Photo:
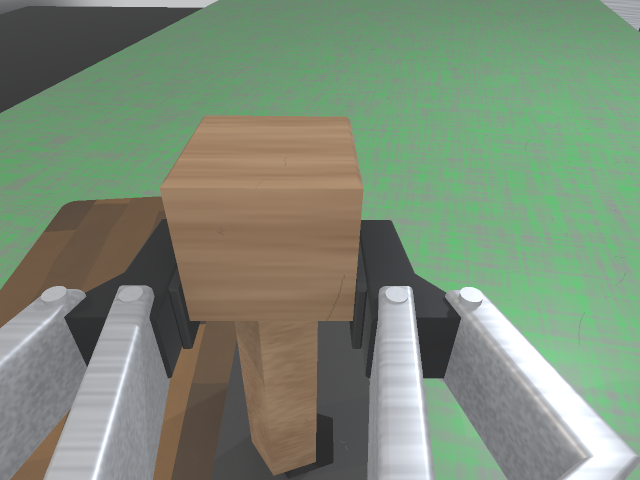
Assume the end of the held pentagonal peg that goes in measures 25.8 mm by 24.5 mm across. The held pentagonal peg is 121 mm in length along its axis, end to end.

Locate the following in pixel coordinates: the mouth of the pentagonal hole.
(302, 439)
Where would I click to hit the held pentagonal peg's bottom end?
(287, 441)
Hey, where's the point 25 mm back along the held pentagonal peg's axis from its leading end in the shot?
(285, 402)
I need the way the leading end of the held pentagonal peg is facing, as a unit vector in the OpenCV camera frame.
[-0.01, 0.82, 0.58]
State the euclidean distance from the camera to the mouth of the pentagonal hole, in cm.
18.5 cm
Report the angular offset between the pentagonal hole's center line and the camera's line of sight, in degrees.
26°
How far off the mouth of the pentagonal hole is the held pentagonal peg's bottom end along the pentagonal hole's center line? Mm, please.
3.2 mm
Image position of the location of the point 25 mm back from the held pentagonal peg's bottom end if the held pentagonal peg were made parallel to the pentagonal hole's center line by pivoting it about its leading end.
(281, 407)
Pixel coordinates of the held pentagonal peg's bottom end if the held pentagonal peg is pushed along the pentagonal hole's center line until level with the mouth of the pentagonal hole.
(287, 445)
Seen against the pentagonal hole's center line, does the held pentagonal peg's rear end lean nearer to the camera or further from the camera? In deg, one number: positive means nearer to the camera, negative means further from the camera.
-4
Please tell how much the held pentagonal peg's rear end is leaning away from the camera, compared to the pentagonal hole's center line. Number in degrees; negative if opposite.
4
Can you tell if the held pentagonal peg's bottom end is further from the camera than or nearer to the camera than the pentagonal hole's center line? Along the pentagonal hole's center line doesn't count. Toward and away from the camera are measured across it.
Nearer
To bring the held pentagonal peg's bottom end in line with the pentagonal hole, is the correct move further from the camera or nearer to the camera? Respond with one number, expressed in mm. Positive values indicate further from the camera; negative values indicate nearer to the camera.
0.8
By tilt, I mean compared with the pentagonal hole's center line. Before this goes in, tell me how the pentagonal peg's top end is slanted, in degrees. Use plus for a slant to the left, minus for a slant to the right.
-4°
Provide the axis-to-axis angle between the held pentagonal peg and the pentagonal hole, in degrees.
5°
